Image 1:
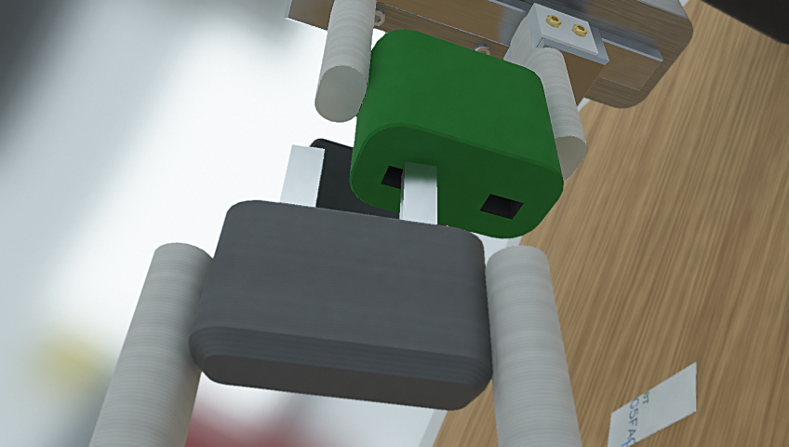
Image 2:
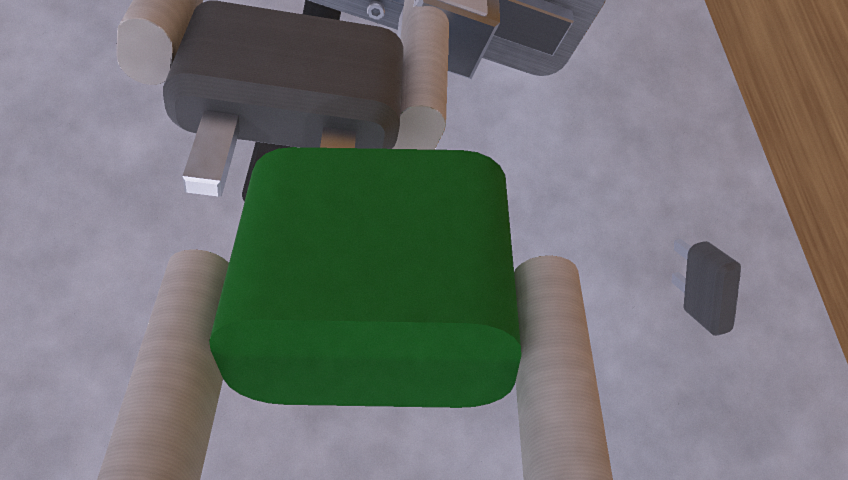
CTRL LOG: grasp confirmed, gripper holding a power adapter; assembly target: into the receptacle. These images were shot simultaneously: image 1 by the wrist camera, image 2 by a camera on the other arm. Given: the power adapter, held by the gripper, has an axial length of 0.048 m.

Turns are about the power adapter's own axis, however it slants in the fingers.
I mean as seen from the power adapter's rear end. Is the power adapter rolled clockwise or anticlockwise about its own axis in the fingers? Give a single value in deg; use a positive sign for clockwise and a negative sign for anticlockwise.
10
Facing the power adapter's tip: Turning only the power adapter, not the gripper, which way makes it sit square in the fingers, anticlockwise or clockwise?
clockwise
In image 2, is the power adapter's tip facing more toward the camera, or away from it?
toward
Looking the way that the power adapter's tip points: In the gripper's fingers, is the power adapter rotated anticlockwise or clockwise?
clockwise
